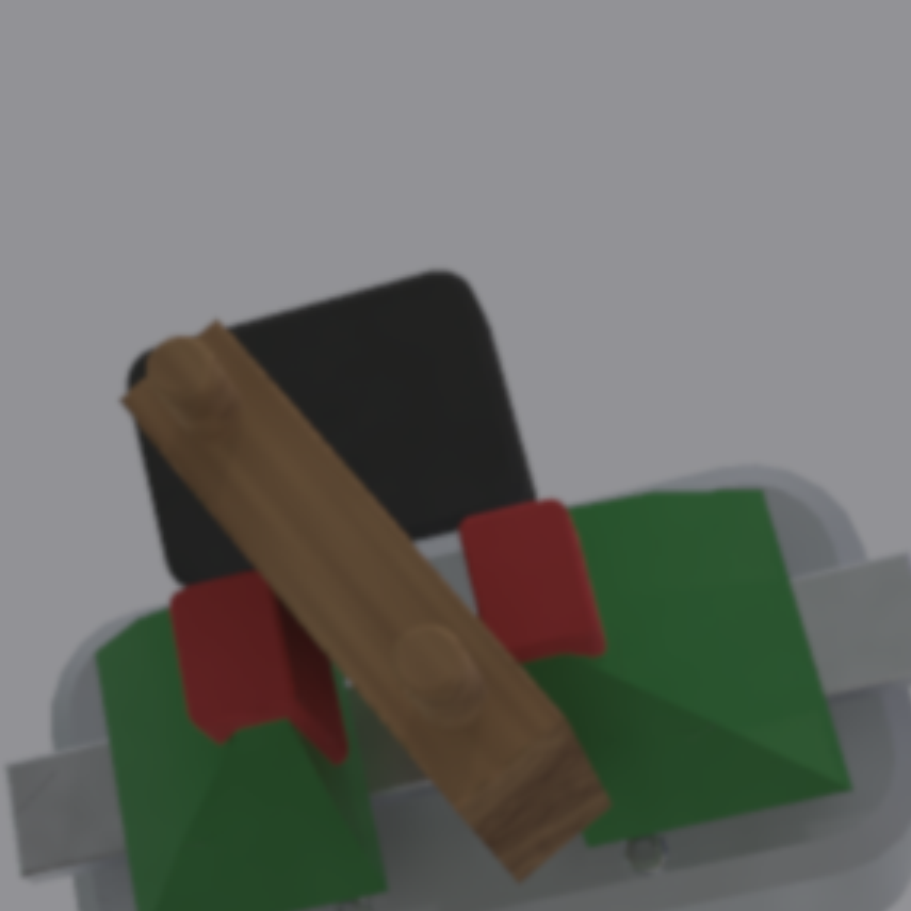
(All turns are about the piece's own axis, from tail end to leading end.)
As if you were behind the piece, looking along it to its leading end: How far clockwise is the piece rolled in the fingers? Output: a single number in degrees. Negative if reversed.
27

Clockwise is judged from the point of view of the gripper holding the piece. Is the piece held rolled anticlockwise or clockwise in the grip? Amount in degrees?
27° clockwise
